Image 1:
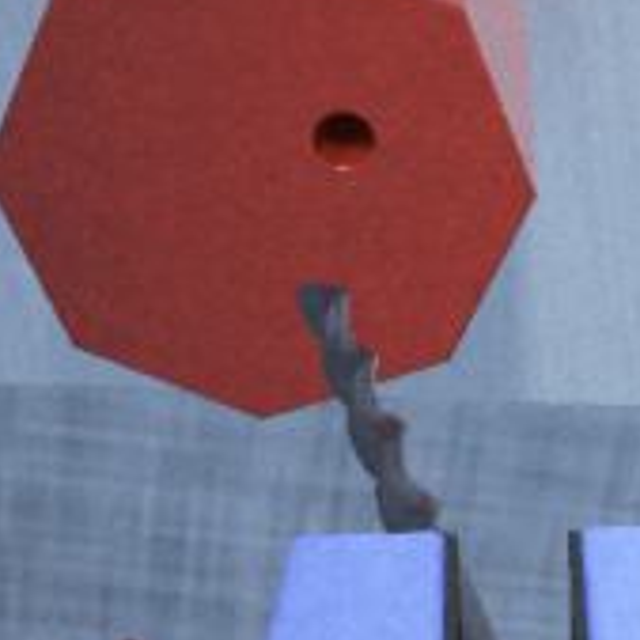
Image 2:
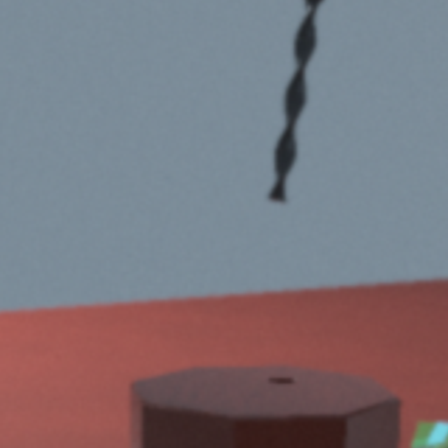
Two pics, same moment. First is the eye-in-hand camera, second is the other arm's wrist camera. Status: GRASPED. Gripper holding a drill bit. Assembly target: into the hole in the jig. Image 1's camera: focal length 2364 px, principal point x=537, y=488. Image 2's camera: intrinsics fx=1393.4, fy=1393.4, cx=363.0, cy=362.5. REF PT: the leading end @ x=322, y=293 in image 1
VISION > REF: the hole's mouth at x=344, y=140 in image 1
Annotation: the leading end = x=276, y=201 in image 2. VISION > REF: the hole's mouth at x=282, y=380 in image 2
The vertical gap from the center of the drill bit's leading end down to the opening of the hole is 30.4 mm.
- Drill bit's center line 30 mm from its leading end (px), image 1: x=411, y=511
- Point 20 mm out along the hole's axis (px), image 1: x=332, y=257
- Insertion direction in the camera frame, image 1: [-0.02, -0.56, 0.83]
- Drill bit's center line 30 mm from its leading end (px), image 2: x=308, y=26
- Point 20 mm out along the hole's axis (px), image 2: x=285, y=263
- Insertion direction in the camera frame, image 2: [-0.03, 0.98, 0.17]
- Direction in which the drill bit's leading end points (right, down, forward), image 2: [-0.18, 0.98, -0.01]
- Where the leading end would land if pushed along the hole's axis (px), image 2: x=272, y=377
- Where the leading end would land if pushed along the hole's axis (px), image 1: x=341, y=110
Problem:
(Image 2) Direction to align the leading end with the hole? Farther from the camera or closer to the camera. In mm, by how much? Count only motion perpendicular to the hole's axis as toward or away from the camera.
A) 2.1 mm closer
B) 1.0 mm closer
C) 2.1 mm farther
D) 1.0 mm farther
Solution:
A
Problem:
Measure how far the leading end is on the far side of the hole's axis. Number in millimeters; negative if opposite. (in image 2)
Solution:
2.1
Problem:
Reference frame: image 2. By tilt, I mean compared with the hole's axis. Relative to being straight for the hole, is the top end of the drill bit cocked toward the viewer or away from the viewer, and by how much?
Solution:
Away from the viewer, 10.1°
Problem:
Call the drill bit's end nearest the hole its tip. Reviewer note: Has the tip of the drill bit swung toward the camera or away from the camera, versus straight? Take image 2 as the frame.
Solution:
The tip has swung 10.1° toward the camera.
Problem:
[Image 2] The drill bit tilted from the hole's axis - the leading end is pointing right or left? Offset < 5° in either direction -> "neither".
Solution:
Left
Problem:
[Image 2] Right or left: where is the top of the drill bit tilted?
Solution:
right
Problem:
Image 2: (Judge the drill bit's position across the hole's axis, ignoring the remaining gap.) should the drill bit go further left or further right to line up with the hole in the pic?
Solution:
further right
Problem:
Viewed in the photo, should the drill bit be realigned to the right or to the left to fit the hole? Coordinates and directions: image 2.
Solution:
Right
